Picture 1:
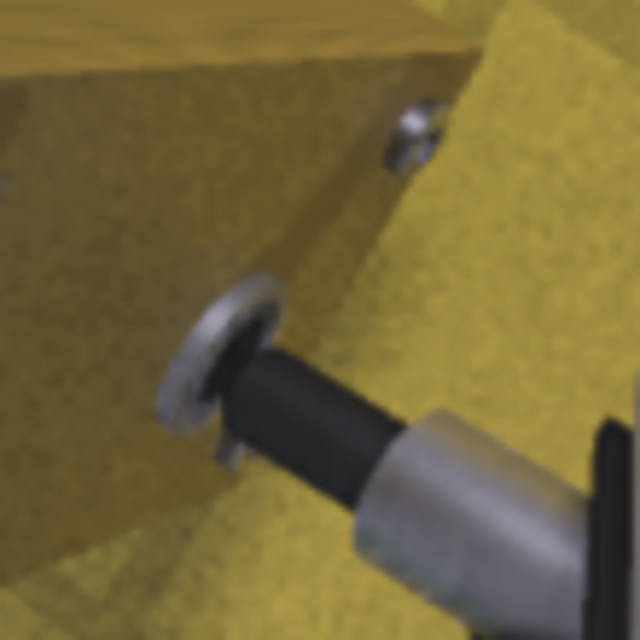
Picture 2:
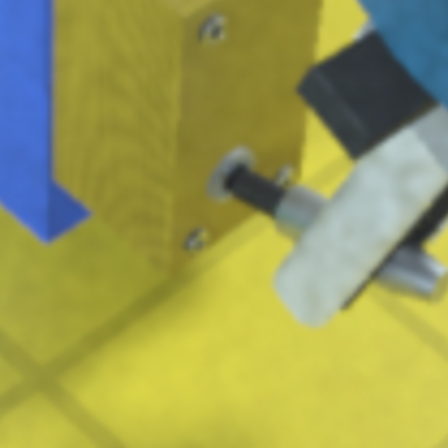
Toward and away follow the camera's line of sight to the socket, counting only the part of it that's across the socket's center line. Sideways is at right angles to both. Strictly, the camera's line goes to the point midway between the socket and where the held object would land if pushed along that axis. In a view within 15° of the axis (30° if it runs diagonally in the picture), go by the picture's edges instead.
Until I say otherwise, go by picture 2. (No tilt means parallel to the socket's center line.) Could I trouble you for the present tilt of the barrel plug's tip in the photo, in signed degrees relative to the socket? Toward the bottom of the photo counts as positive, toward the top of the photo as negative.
+10°
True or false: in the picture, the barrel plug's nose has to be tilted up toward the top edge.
True
